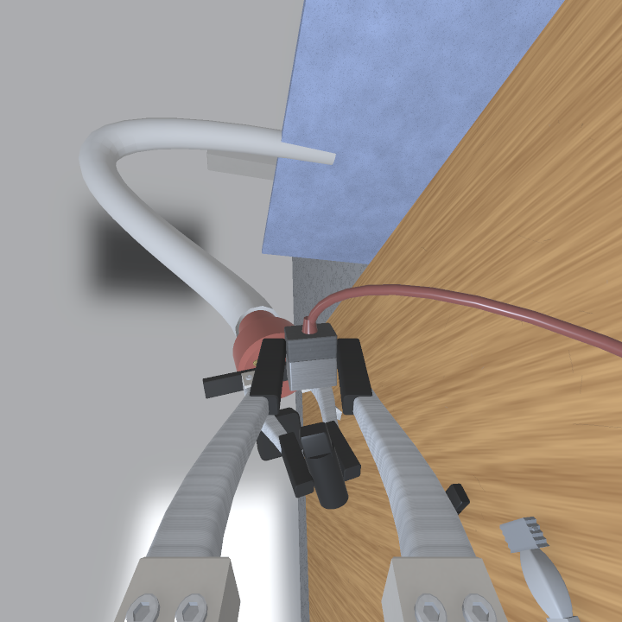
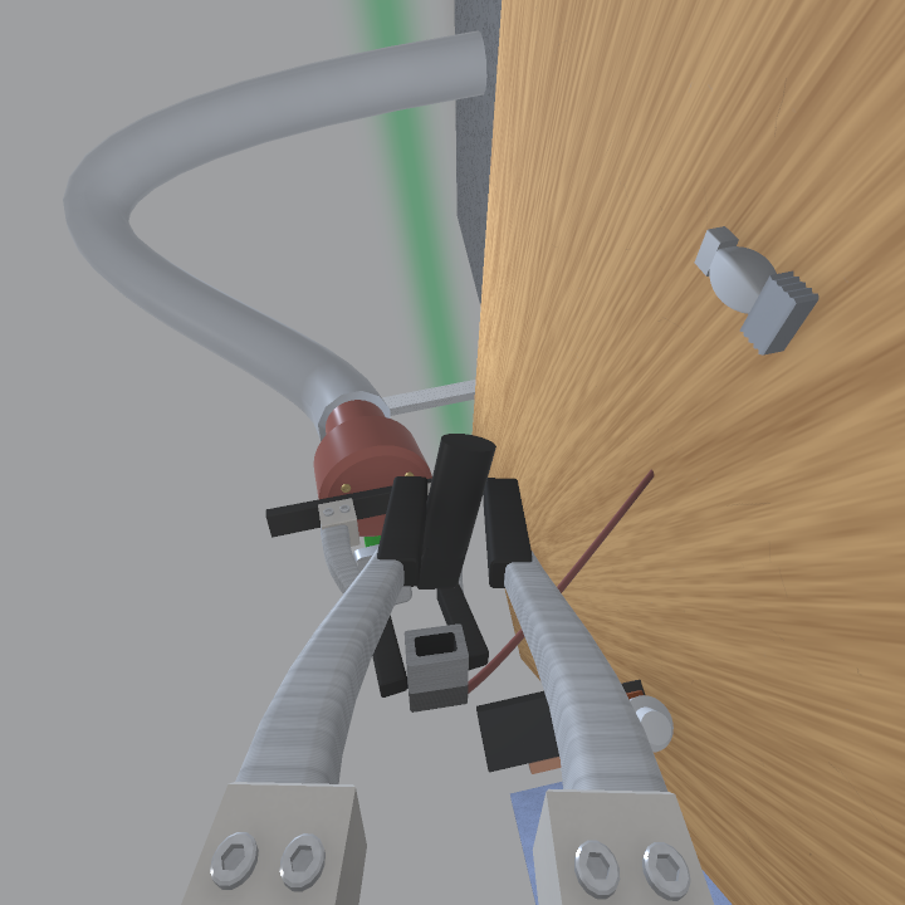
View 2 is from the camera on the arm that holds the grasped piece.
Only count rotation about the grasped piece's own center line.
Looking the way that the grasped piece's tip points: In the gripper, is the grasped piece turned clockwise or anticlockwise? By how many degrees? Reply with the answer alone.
Anticlockwise, 18°
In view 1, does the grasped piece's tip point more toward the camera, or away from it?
Toward
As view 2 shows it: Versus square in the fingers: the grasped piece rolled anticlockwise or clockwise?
Anticlockwise
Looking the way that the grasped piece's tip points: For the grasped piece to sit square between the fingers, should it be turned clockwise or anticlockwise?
Clockwise
